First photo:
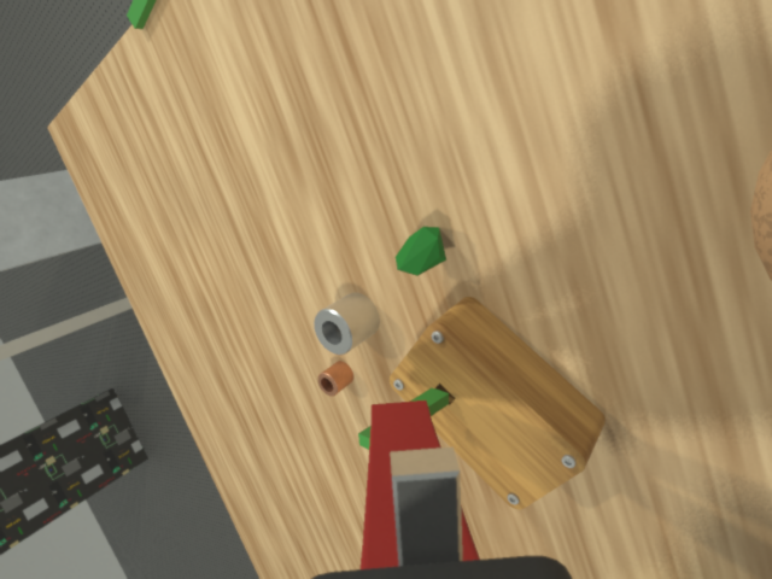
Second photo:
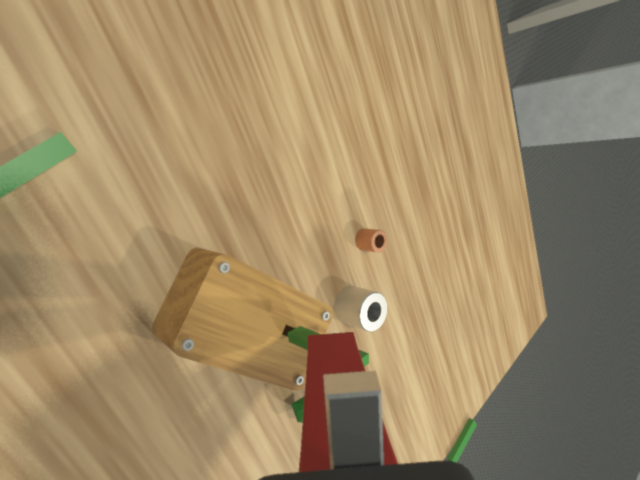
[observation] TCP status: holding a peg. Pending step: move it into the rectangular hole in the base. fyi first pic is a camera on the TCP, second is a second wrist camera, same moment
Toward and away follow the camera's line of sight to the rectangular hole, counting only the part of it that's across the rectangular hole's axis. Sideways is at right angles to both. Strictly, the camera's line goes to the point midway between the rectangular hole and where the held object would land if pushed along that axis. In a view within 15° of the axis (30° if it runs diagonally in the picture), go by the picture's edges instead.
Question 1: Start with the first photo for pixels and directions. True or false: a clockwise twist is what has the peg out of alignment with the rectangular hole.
False
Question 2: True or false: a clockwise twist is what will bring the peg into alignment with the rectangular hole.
True
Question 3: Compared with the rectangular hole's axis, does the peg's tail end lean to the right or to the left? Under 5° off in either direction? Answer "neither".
Left
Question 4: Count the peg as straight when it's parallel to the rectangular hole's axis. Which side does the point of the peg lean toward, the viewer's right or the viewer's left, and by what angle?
The viewer's right, 9°
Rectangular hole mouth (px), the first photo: (444, 394)
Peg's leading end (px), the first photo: (440, 395)
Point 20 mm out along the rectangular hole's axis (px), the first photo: (418, 421)
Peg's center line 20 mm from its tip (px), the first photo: (407, 417)
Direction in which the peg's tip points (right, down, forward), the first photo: [0.68, -0.25, 0.69]
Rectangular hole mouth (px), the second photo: (290, 332)
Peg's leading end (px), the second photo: (294, 333)
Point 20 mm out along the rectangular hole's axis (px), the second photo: (316, 343)
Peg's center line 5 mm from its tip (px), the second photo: (301, 336)
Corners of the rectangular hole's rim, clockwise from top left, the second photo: (286, 324), (298, 329), (294, 339), (281, 334)
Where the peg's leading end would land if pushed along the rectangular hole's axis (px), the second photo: (291, 332)
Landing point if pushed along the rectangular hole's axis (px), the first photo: (442, 392)
